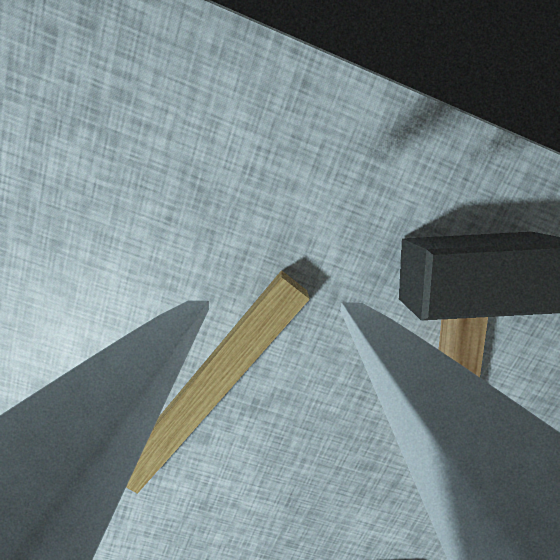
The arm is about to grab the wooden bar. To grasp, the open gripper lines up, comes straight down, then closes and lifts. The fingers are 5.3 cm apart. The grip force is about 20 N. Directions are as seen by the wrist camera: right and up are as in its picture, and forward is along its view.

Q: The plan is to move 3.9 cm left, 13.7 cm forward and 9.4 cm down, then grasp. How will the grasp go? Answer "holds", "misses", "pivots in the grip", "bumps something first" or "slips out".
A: bumps something first

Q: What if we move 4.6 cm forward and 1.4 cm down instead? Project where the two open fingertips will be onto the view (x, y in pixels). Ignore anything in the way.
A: [227, 325] and [325, 326]

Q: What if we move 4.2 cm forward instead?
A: [226, 298] and [326, 300]

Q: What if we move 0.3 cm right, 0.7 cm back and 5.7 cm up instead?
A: [212, 155] and [351, 158]

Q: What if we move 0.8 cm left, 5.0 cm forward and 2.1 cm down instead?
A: [213, 336] and [309, 337]

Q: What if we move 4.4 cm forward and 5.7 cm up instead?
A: [226, 192] and [325, 193]

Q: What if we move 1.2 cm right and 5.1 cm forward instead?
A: [250, 297] and [345, 299]

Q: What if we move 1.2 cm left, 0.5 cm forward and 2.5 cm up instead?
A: [183, 244] and [310, 246]

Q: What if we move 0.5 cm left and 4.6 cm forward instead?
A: [218, 298] and [316, 299]
